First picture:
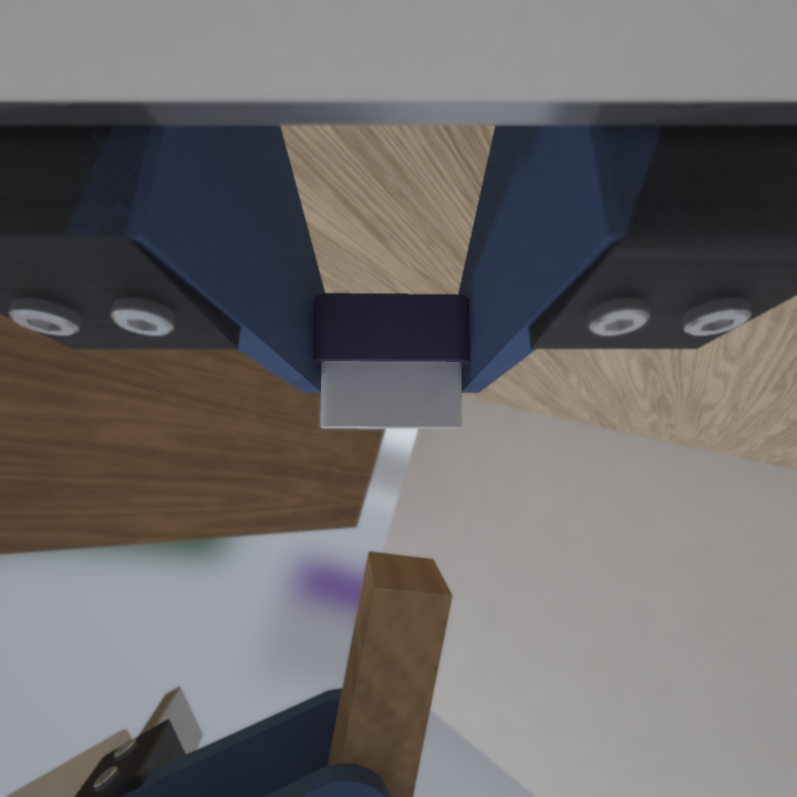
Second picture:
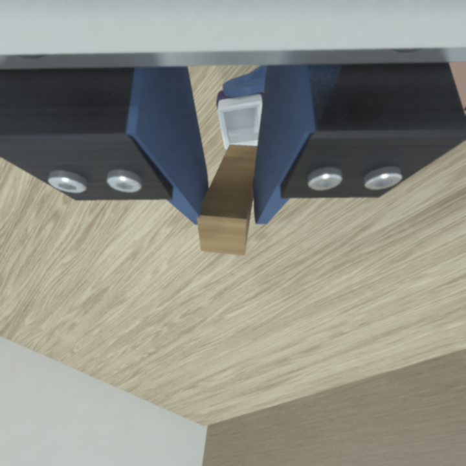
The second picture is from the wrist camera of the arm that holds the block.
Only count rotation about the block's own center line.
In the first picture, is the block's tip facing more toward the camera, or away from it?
Toward

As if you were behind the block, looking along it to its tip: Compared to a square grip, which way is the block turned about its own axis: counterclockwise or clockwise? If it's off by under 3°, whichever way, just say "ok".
ok

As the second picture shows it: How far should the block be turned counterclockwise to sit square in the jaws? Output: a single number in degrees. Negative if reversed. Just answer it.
1
